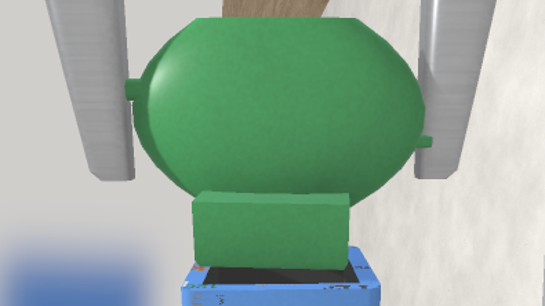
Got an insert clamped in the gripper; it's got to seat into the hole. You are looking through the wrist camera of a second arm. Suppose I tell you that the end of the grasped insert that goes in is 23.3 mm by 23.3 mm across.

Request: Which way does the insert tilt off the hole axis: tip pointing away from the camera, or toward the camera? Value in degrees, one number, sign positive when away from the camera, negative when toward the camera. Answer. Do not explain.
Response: +5

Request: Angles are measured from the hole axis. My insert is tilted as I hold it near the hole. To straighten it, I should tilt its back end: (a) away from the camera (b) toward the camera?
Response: a

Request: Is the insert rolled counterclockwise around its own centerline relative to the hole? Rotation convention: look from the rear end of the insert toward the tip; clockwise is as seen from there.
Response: No

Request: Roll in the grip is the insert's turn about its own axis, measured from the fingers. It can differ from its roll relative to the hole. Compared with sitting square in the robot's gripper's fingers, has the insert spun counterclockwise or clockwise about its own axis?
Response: Clockwise

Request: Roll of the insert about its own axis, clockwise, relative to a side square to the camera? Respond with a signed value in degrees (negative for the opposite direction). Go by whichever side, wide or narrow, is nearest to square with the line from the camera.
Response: +6

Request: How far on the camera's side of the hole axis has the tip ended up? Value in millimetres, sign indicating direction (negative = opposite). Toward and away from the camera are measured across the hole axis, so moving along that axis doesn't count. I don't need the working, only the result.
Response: +0.1
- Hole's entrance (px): (281, 264)
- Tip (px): (278, 246)
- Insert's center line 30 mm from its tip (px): (276, 60)
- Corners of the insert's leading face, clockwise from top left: (225, 227), (342, 230), (343, 269), (199, 266)
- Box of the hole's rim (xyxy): [201, 249, 360, 284]
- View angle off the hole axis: 76°
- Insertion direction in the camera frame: [0.00, 0.97, 0.24]
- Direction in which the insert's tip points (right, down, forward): [0.00, 0.94, 0.33]
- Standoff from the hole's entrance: 3.2 mm
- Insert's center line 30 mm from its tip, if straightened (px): (276, 61)
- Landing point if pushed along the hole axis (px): (278, 265)
